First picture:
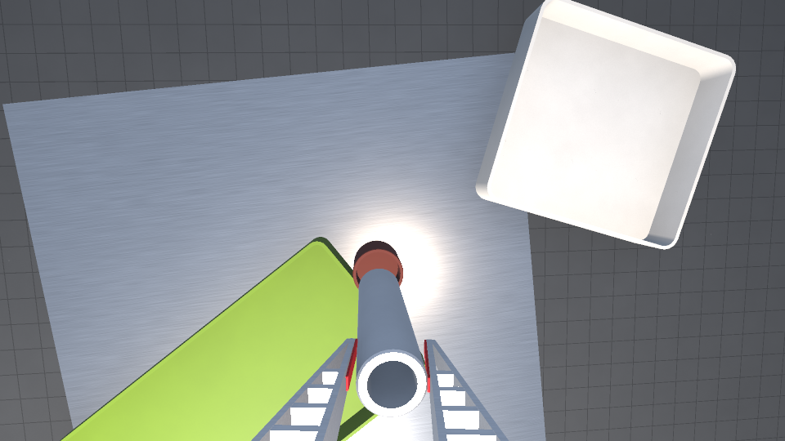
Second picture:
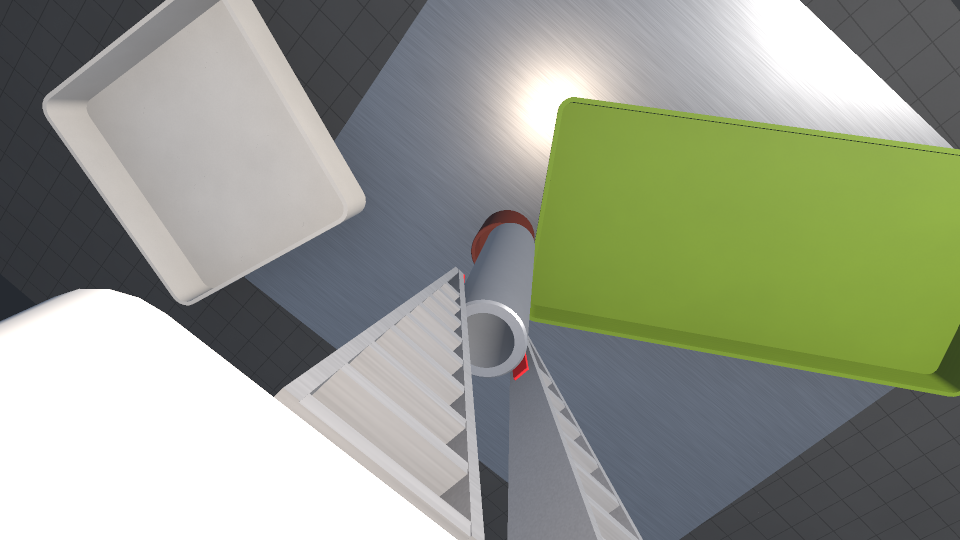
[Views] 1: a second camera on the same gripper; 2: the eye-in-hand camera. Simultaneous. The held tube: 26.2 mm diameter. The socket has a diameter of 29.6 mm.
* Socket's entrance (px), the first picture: [378, 273]
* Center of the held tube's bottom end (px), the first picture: [378, 288]
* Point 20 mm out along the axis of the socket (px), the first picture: [379, 281]
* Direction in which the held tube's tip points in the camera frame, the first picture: [-0.07, -0.13, 0.99]
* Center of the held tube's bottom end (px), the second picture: [510, 246]
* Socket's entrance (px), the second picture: [501, 252]
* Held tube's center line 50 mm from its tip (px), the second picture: [502, 274]
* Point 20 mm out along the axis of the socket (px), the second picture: [497, 263]
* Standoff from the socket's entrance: 0.7 cm
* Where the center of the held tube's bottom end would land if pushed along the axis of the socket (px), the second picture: [511, 243]
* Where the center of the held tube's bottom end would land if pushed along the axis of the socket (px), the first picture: [378, 285]

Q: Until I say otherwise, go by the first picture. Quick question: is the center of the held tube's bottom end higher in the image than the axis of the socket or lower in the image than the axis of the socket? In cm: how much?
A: Lower, 0.8 cm

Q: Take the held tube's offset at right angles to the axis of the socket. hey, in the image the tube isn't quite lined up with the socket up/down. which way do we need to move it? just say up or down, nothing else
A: up

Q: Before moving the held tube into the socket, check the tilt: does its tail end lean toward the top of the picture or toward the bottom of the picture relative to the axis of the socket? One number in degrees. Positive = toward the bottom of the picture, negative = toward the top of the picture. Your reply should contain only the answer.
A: +2

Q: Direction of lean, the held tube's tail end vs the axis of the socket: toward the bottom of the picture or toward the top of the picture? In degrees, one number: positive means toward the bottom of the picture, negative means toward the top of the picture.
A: +2
